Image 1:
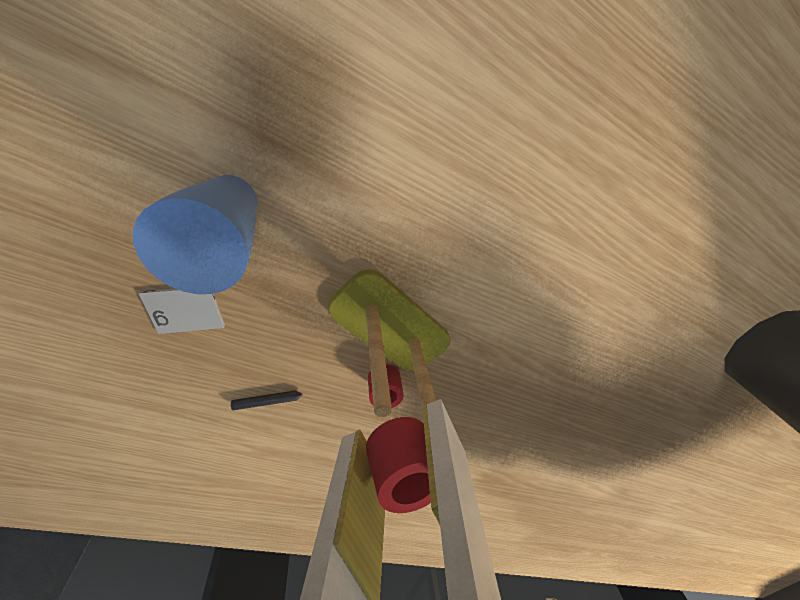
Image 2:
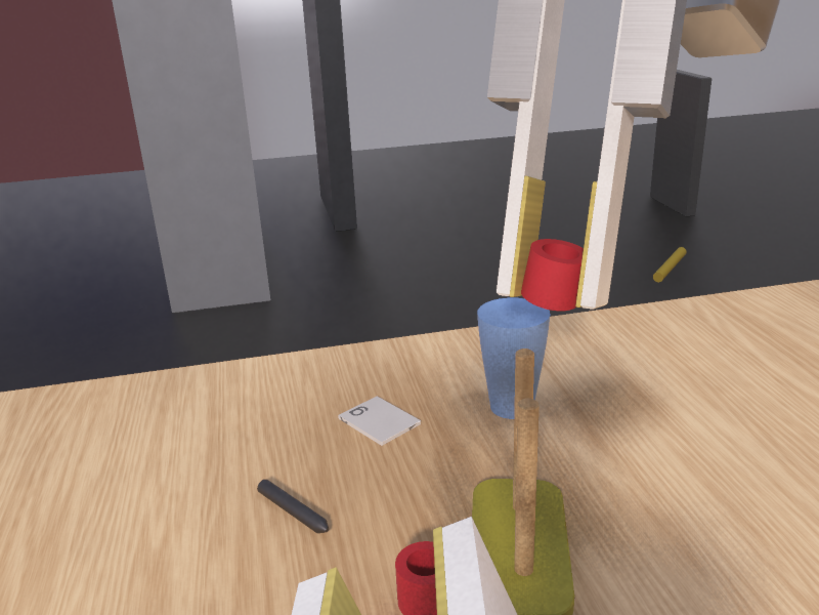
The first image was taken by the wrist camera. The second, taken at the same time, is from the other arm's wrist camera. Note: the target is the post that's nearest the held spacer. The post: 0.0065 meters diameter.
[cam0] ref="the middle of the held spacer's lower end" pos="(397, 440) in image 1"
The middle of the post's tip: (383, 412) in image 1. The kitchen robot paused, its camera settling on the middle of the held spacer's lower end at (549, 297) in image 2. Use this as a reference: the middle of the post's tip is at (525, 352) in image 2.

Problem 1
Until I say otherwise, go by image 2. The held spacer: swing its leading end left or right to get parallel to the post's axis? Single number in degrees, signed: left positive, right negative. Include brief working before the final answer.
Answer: Leading end at (549, 297)
10 mm back along its center line: (556, 270)
If it were straight, that would be at (550, 269)
The difference has a component of 5.4 px right
At about 3.05 px/mm, that's 5.4 / 3.05 = 1.8 mm
Its tail end leans asin(1.8 / 10) = 10° that way, so its leading end points left
Answer: -10
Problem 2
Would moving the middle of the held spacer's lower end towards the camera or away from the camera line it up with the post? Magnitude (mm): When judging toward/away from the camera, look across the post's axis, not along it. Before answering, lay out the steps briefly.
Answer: Image 2: leading end at (549, 297), post at (525, 352)
Image 1: leading end at (397, 440), post at (383, 412)
Let g be the gap along the axis, d the offset away from image 2's camera, and s the offset to the right in image 2
s ≈ 7.7 mm
In image 2 it looks 18.7 mm out along the axis: 0.88 g + 0.47 d - 0.01 s = 18.7
In image 1 it looks 8.9 mm out along the axis: 0.76 g - 0.51 d - 0.39 s = 8.9
Solving: g = 18.8 mm, d = 4.7 mm
Answer: 4.7 mm towards
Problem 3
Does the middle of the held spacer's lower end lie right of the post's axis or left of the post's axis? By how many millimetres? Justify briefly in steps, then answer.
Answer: Leading end at (549, 297), post at (525, 352)
Gap along the axis ≈ 18.8 mm
Pushed straight on, it lands at (547, 346)
Its miss has a component of 22.5 px right
Scale that way ≈ 2.92 px/mm
Offset = 22.5 / 2.92 = 7.7 mm
Answer: 7.7 mm right
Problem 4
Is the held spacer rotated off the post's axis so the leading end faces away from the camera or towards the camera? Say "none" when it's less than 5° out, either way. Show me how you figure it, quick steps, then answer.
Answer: If it were straight, the held spacer would be seen about 66° from end-on
It's seen about 65° from end-on
Its tail end leans 66 - 65 = 1° towards the camera, so its leading end points away from the camera
Answer: none
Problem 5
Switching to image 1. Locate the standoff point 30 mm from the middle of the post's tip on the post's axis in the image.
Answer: (391, 491)
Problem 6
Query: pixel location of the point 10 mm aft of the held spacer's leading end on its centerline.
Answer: (406, 467)
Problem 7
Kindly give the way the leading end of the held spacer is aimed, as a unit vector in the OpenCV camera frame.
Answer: [-0.28, -0.45, 0.85]
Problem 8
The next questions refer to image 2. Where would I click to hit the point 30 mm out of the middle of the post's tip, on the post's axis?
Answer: (527, 271)
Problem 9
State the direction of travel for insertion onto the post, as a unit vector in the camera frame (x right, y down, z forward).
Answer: [0.04, 0.90, 0.42]
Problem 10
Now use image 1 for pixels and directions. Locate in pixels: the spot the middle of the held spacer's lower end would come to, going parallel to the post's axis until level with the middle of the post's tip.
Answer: (390, 395)
